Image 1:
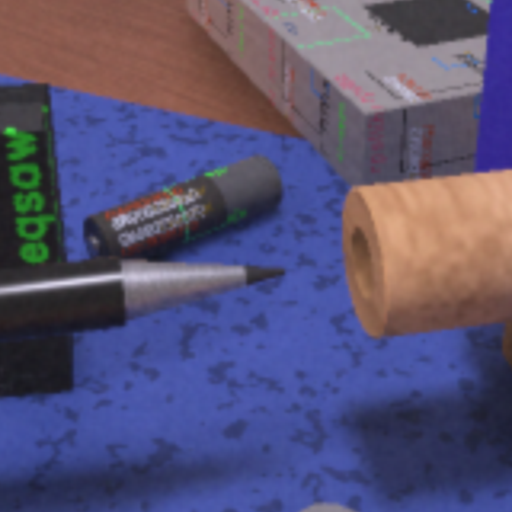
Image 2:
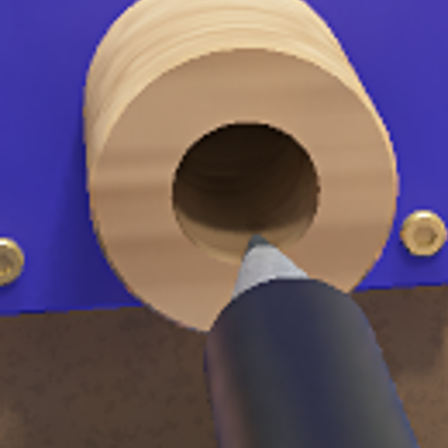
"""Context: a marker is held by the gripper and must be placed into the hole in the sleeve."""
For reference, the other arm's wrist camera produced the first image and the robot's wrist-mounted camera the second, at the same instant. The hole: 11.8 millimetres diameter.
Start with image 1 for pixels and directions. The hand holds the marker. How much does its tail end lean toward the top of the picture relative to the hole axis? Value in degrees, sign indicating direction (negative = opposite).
0
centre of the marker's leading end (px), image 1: (284, 271)
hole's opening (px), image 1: (362, 262)
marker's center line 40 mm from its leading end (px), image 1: (33, 301)
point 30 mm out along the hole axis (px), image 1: (179, 284)
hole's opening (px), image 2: (246, 193)
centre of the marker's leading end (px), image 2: (256, 241)
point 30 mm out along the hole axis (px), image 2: (281, 312)
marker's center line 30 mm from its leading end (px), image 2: (296, 380)
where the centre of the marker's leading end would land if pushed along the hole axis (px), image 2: (242, 194)
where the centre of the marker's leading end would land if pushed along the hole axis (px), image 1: (361, 261)
